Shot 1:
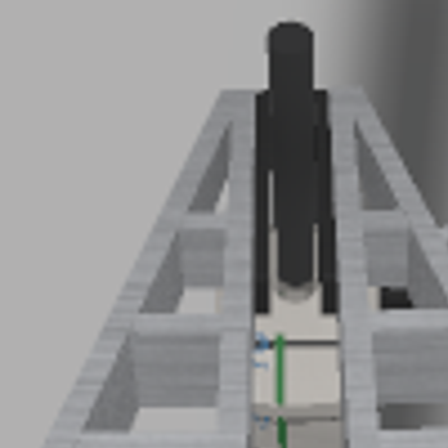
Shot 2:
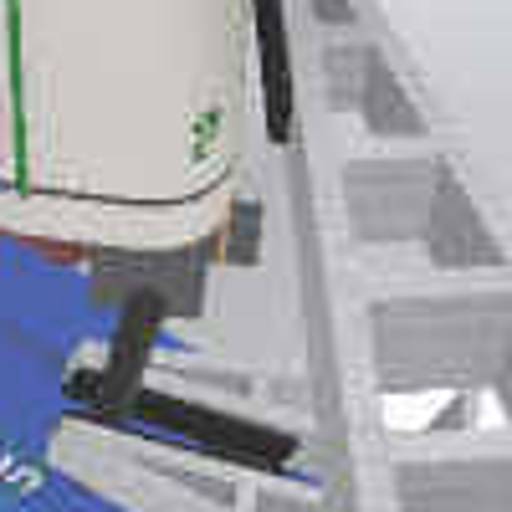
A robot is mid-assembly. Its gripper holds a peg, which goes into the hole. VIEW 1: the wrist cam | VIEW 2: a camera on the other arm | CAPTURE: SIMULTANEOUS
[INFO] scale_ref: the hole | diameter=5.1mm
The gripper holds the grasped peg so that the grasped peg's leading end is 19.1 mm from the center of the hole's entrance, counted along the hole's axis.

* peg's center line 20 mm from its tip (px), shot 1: (293, 152)
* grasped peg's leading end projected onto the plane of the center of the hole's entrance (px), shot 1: (296, 337)
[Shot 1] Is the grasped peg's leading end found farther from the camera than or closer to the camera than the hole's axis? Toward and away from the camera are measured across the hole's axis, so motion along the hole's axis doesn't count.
closer
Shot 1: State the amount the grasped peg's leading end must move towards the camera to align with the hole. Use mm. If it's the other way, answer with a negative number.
-7.5
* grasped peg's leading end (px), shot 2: (146, 305)
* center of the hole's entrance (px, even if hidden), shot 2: (69, 169)
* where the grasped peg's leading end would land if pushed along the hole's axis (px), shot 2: (149, 180)
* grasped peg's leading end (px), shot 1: (295, 270)
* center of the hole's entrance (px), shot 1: (295, 281)
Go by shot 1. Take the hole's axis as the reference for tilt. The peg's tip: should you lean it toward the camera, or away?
away
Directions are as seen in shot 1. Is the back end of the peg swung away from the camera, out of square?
Yes
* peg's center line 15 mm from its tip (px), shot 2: (119, 383)
